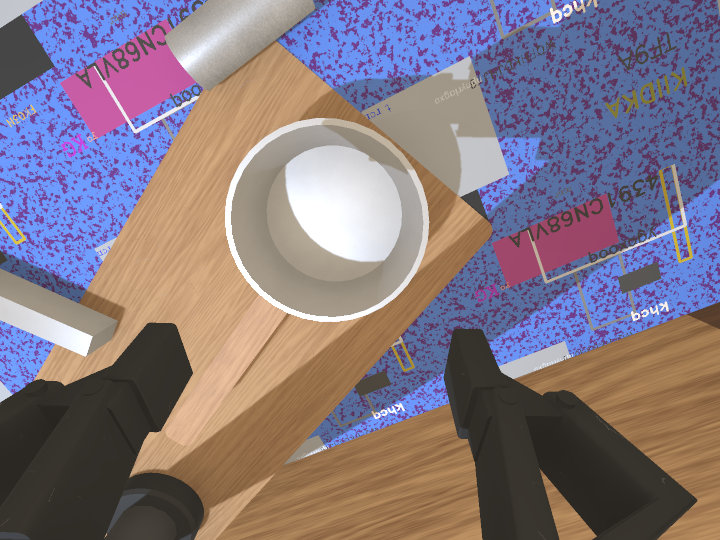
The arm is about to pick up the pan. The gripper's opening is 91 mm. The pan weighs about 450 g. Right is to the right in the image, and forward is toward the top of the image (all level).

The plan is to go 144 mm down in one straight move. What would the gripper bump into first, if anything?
The pan
